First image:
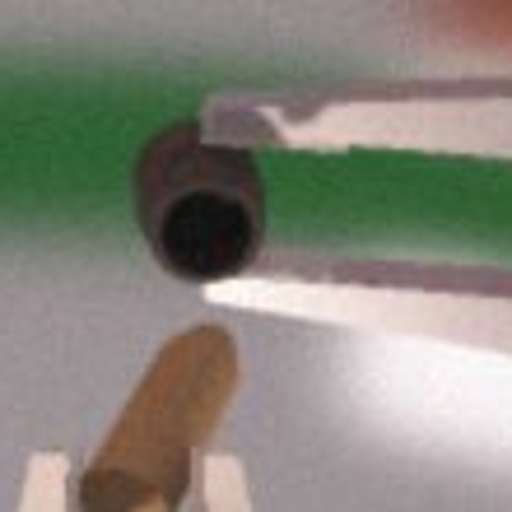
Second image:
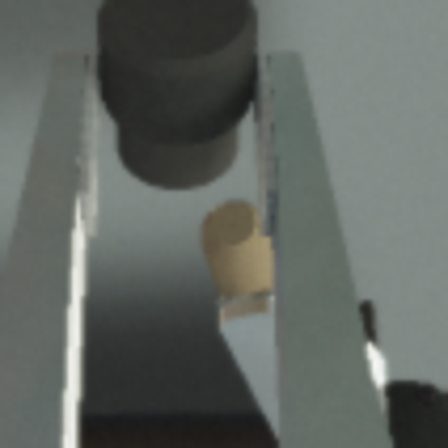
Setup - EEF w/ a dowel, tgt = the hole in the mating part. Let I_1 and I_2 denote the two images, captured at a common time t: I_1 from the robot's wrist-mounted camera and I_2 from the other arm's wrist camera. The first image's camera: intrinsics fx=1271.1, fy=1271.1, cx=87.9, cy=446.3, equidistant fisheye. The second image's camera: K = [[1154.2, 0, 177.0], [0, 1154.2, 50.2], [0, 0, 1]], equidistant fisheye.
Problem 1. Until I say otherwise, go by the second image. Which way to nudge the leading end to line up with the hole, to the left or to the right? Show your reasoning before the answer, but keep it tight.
Leading end at x=233, y=223, hole at x=177, y=144
Gap along the axis ≈ 18.1 mm
Pushed straight in, it lands at x=238, y=141
Its miss has a component of 60.6 px to the right
Scale that way ≈ 7.56 px/mm
Offset = 60.6 / 7.56 = 8.0 mm
Final answer: Left
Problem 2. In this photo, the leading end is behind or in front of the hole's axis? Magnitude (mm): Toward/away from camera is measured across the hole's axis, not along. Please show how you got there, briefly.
The second image: leading end at x=233, y=223, hole at x=177, y=144
The first image: leading end at x=211, y=344, hole at x=206, y=232
Let g be the gap along the axis, d the offset away from the second image's camera, and s the offset to the right in the second image
s ≈ 8.0 mm
In the second image it looks 11.4 mm out along the axis: 0.65 g - 0.76 d + 0.03 s = 11.4
In the first image it looks -2.3 mm across the axis (right is positive): -0.98 d - 0.18 s = -2.3
Solving: g = 18.2 mm, d = 0.9 mm
Final answer: 0.9 mm behind
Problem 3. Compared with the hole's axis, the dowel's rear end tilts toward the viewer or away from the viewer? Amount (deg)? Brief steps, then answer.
Leading end at x=233, y=223
30 mm back along its center line: x=244, y=270
If it were straight, that would be at x=226, y=331
The difference has a component of 54.0 px away from the viewer
At about 4.99 px/mm, that's 54.0 / 4.99 = 10.8 mm
Its rear end leans asin(10.8 / 30) = 21° that way, so its leading end points toward the viewer
Final answer: 21° away
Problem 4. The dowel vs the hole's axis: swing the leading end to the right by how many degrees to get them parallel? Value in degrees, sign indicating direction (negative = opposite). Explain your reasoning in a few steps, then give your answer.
Leading end at x=233, y=223
30 mm back along its center line: x=244, y=270
If it were straight, that would be at x=226, y=331
The difference has a component of 16.7 px to the right
At about 5.99 px/mm, that's 16.7 / 5.99 = 2.8 mm
Its rear end leans asin(2.8 / 30) = 5° that way, so its leading end points to the left
Final answer: +5
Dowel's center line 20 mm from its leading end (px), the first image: x=162, y=434
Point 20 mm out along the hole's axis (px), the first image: x=219, y=293
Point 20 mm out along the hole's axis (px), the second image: x=177, y=234
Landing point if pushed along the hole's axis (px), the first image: x=201, y=285
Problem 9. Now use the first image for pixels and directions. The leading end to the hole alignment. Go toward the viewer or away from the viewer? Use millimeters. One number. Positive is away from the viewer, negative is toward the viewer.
-7.8
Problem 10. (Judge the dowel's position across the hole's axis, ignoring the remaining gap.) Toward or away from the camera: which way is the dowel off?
Away from the camera
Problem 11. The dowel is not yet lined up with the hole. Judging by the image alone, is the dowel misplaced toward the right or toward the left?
Toward the left
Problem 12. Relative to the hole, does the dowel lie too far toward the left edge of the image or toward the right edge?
It lies too far toward the left edge.
